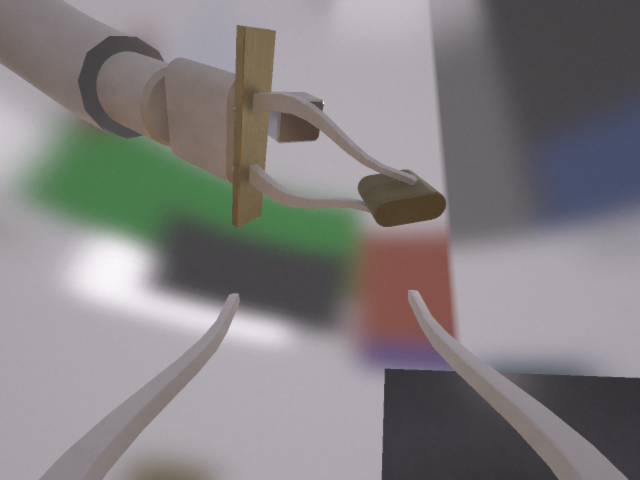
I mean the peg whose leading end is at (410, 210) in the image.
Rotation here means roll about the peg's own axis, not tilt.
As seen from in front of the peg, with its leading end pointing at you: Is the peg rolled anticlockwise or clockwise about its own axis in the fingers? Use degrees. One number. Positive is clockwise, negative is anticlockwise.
-17

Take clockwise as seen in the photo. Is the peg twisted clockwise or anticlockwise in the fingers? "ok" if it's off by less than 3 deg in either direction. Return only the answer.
Anticlockwise

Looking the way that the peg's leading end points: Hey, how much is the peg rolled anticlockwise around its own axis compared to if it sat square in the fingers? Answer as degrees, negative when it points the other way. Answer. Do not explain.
-17
